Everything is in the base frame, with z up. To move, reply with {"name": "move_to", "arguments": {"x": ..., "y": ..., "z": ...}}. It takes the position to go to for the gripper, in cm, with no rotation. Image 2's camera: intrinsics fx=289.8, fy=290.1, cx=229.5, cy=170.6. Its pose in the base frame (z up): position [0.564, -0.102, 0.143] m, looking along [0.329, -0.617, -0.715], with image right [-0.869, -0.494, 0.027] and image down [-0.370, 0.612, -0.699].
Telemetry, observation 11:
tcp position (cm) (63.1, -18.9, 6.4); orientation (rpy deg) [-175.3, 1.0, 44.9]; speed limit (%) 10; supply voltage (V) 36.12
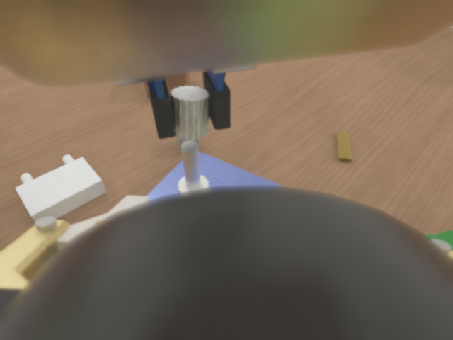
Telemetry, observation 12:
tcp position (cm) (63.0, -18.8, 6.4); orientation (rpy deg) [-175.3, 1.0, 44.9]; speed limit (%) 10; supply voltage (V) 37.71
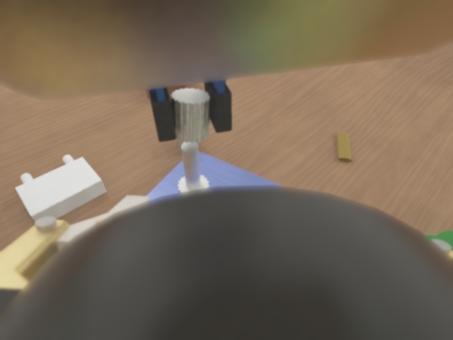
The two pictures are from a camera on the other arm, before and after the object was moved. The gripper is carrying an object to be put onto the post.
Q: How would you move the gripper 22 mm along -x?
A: {"name": "move_to", "arguments": {"x": 60.8, "y": -18.8, "z": 6.4}}

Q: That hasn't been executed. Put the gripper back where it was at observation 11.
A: {"name": "move_to", "arguments": {"x": 63.1, "y": -18.9, "z": 6.4}}

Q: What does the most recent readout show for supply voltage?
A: 37.71 V

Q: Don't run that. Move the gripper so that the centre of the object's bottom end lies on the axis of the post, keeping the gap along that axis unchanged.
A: {"name": "move_to", "arguments": {"x": 63.0, "y": -18.7, "z": 6.4}}
